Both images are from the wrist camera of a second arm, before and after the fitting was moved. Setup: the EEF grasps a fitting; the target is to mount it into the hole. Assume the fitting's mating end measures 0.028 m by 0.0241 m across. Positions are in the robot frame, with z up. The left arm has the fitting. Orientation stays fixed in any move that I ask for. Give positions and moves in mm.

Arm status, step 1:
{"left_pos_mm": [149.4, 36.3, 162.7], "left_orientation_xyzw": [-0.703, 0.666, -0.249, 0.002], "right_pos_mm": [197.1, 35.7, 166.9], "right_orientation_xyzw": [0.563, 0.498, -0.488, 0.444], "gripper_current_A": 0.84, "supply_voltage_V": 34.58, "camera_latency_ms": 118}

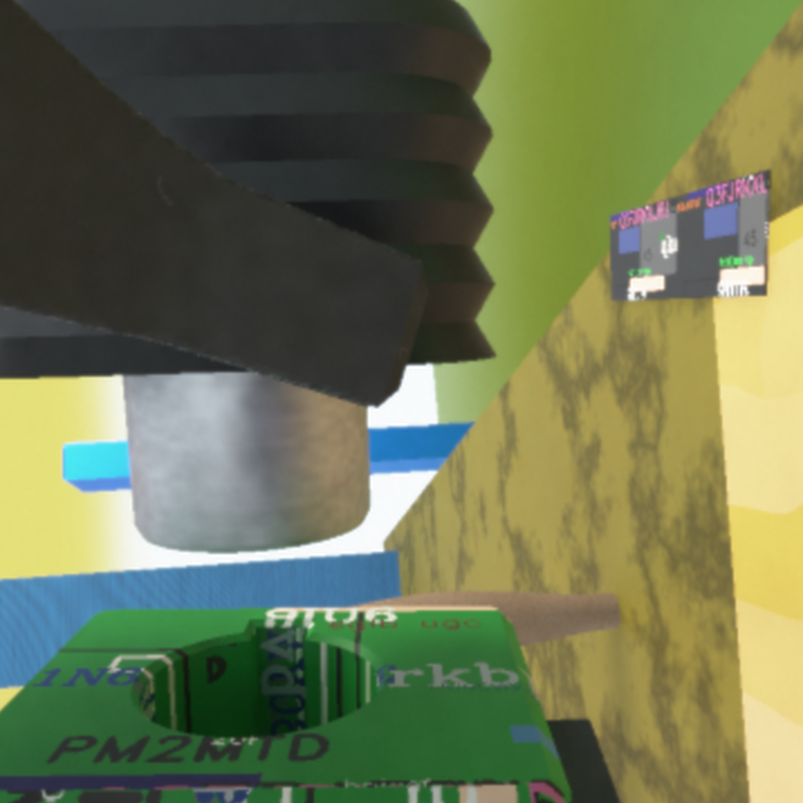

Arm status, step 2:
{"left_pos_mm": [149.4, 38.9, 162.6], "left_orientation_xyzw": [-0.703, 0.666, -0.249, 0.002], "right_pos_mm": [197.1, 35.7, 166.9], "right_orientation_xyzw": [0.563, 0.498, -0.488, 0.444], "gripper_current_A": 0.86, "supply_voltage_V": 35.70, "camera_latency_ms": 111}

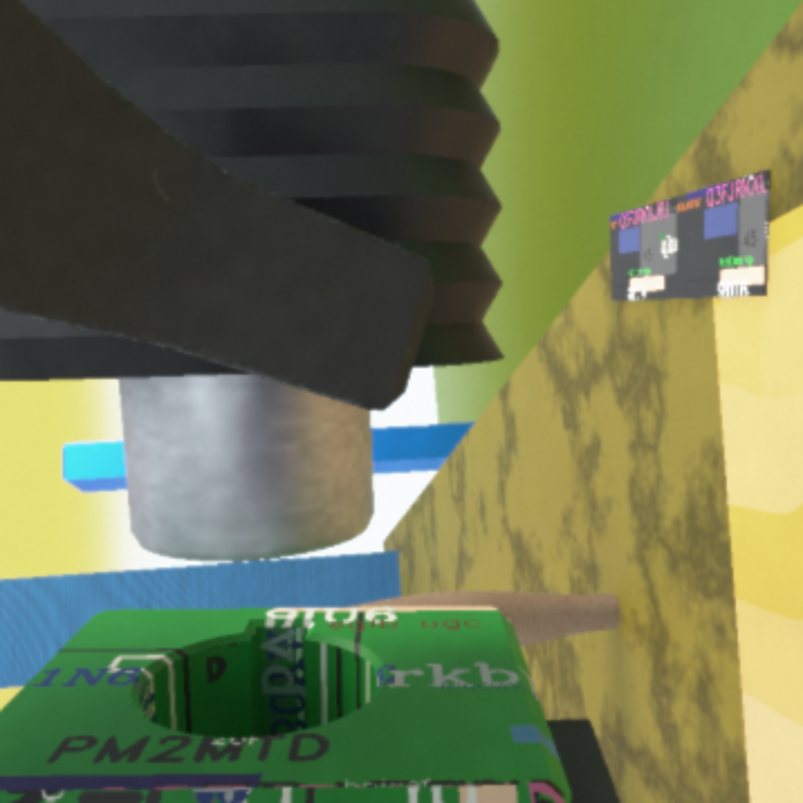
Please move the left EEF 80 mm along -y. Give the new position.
[149.4, -41.1, 162.6]
